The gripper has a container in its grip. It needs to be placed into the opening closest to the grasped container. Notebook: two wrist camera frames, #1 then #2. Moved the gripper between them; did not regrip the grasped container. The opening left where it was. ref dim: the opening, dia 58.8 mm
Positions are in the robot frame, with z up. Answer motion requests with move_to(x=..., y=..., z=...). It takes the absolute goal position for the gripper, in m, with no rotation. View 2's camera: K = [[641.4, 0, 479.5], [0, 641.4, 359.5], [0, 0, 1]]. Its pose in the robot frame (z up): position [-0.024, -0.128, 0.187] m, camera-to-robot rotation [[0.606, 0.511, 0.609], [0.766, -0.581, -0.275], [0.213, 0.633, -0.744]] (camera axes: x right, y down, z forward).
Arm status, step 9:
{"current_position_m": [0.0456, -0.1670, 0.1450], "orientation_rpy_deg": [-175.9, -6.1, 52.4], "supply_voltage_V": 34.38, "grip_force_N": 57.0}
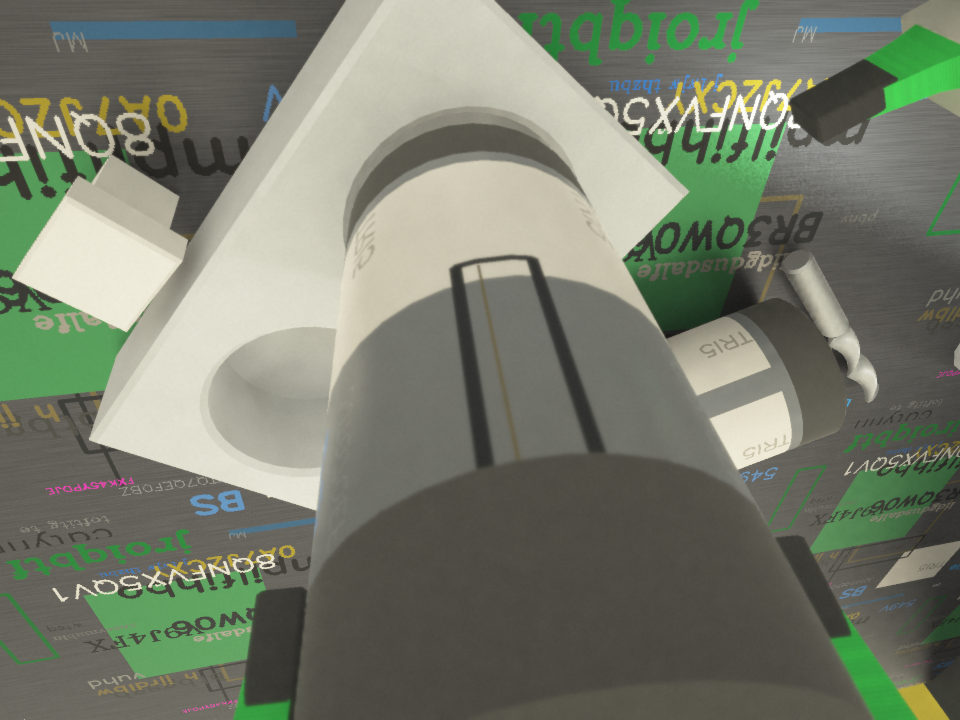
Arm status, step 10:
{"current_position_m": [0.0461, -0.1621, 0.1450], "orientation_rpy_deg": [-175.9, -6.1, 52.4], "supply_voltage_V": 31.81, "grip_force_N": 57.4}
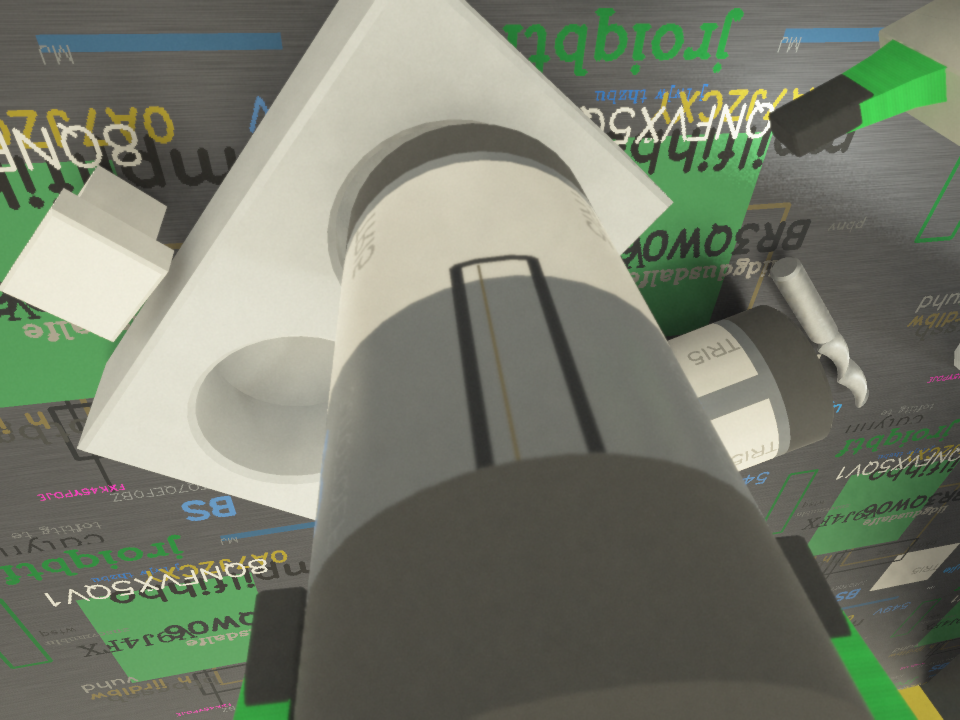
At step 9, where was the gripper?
[0.0456, -0.1670, 0.1450]
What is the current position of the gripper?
[0.0461, -0.1621, 0.1450]
